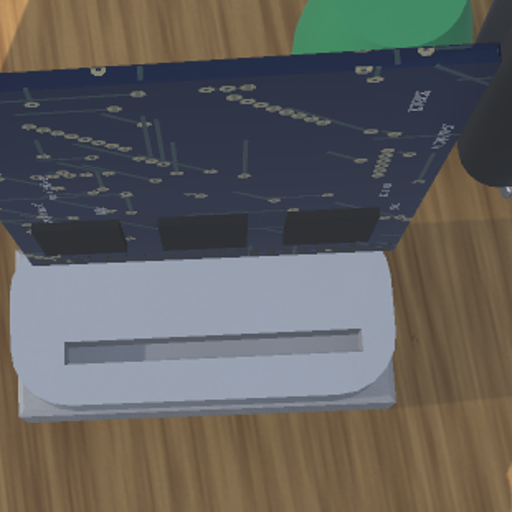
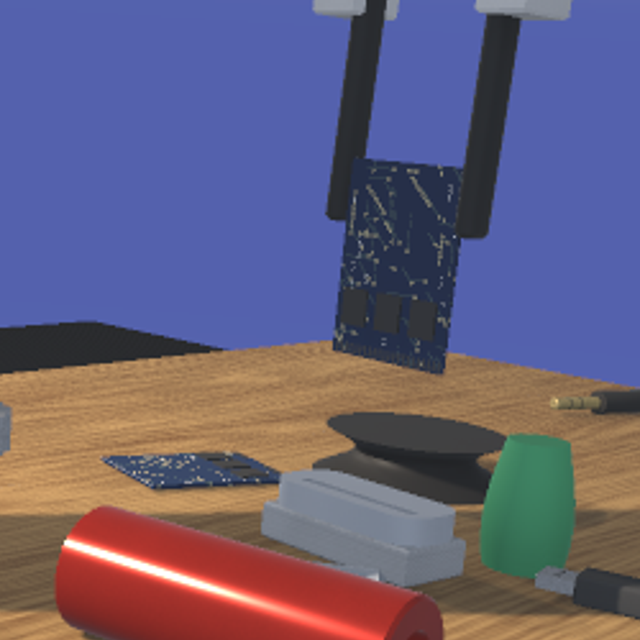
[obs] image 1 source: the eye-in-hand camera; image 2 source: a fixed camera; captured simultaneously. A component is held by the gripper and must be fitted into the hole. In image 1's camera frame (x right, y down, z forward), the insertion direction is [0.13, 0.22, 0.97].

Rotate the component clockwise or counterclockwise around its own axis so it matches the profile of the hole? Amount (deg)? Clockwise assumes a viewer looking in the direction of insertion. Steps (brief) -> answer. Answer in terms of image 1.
Across its bottom, its midline runs from [35, 260] to [390, 244]
Matched to the hole, that would run from [35, 262] to [390, 242]
So it's rolled about 1° clockwise
Answer: 1 deg counterclockwise
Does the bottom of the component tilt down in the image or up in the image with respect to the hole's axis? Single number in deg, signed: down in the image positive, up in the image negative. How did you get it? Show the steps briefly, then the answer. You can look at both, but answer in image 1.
Bottom at [209, 252]
50 mm back along its center line: [201, 126]
If it were straight, that would be at [201, 126]
The difference has a component of 0.0 px down in the image
At about 10.89 px/mm, that's 0.0 / 10.89 = 0.0 mm
Its upper end leans asin(0.0 / 50) = 0° that way
Answer: 0
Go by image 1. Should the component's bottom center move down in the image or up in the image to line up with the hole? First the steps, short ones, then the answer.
Bottom at [209, 252], hole at [211, 346]
Gap along the axis ≈ 44.2 mm
Pushed straight in, it lands at [213, 313]
Its miss has a component of 33.0 px up in the image
Scale that way ≈ 6.2 px/mm
Offset = 33.0 / 6.2 = 5.3 mm
Answer: down
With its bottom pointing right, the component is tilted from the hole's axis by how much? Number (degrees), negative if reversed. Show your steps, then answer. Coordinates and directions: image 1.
Bottom at [209, 252]
50 mm back along its center line: [201, 126]
If it were straight, that would be at [201, 126]
The difference has a component of 0.0 px left
At about 11.51 px/mm, that's 0.0 / 11.51 = 0.0 mm
Its upper end leans asin(0.0 / 50) = 0° that way
Answer: 0
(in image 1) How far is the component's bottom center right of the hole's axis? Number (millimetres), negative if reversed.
0.5
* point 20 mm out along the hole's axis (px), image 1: [209, 326]
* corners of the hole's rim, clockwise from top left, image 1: [64, 342], [361, 328], [363, 351], [64, 364]
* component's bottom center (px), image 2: [386, 362]
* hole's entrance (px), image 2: [358, 495]
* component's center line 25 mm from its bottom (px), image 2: [395, 285]
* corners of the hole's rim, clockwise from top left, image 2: [301, 479], [308, 478], [419, 513], [411, 515]
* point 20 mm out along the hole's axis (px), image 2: [364, 436]
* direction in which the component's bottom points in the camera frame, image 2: [-0.06, 0.98, 0.21]
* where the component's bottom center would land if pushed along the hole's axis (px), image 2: [370, 494]
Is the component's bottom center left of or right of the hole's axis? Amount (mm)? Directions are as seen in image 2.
3.9 mm right
